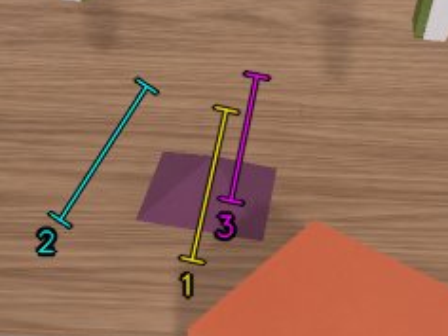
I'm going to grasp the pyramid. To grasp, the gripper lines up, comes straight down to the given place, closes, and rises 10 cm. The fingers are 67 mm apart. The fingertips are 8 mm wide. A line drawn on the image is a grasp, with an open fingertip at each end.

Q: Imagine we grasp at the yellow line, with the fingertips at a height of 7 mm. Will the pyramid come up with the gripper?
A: No.
